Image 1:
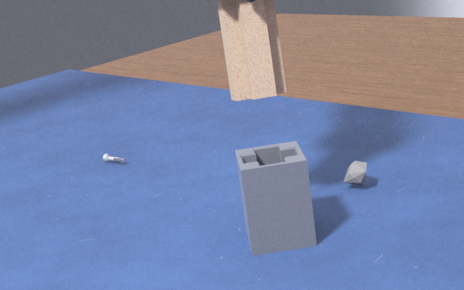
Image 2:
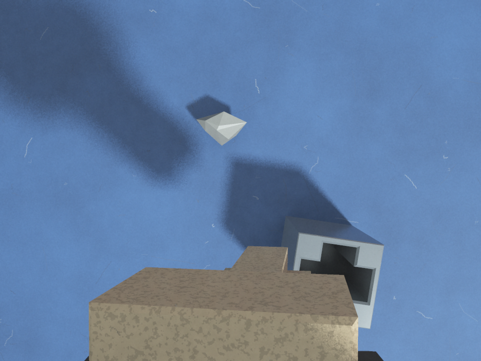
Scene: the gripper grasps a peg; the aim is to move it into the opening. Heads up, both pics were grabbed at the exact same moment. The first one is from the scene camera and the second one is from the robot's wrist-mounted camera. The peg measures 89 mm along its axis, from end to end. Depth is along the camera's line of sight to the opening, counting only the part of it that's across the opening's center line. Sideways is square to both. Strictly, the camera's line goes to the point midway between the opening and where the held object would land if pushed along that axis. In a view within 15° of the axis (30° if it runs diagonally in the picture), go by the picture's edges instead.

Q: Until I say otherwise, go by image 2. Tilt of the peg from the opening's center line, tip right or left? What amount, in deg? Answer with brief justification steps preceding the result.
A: Tip at (267, 289)
50 mm back along its center line: (249, 345)
If it were straight, that would be at (279, 350)
The difference has a component of 25.5 px left
At about 3.96 px/mm, that's 25.5 / 3.96 = 6.4 mm
Its rear end leans asin(6.4 / 50) = 7° that way, so its tip points right
Final answer: 7° right
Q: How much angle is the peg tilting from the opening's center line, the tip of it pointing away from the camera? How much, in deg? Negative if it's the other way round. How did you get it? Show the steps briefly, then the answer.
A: Tip at (267, 289)
50 mm back along its center line: (249, 345)
If it were straight, that would be at (279, 350)
The difference has a component of 17.3 px closer to the camera
At about 3.9 px/mm, that's 17.3 / 3.9 = 4.4 mm
Its rear end leans asin(4.4 / 50) = 5° that way, so its tip points farther from the camera
Final answer: 5
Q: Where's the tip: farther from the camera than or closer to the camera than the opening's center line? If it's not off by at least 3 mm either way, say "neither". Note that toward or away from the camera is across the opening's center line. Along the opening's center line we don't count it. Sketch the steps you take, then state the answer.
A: Image 2: tip at (267, 289), opening at (334, 281)
Image 1: tip at (258, 96), opening at (269, 154)
Let g be the gap along the axis, d the offset away from image 2's camera, and s the offset to the right in image 2
s ≈ -25.5 mm
In image 2 it looks -11.9 mm out along the axis: 0.35 g + 0.92 d + 0.18 s = -11.9
In image 1 it looks 36.3 mm out along the axis: 0.95 g - 0.2 d - 0.24 s = 36.3
Solving: g = 27.9 mm, d = -18.5 mm
Final answer: closer
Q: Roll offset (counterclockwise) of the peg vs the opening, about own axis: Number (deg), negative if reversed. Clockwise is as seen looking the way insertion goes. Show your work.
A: Across its tip, its midline runs from (225, 287) to (310, 291)
Matched to the opening, that would run from (226, 281) to (310, 297)
So it's rolled about 8° counterclockwise
Final answer: 8
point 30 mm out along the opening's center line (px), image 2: (353, 305)
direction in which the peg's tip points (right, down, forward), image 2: [0.15, -0.03, 0.99]
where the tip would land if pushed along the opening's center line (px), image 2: (263, 269)
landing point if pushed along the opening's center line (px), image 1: (264, 139)
